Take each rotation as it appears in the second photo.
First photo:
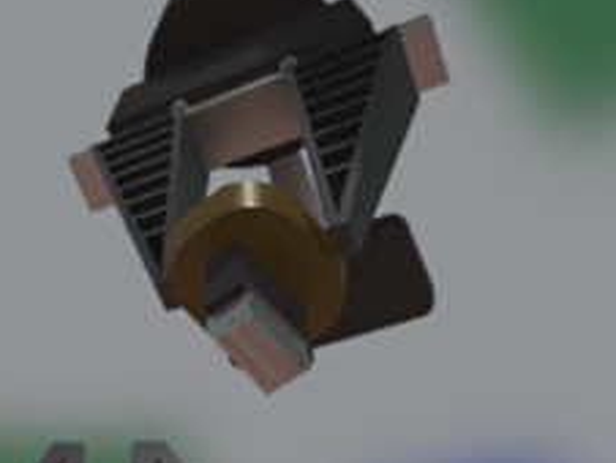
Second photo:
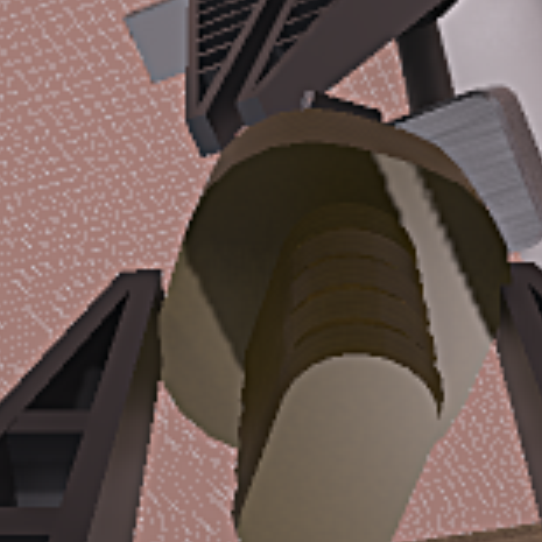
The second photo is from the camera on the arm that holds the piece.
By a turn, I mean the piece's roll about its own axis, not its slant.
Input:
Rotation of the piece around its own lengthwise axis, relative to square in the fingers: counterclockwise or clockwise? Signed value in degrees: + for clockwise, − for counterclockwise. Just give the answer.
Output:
20
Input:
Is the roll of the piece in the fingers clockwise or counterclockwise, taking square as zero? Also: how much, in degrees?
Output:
20 degrees clockwise
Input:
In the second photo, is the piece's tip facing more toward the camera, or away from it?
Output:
away
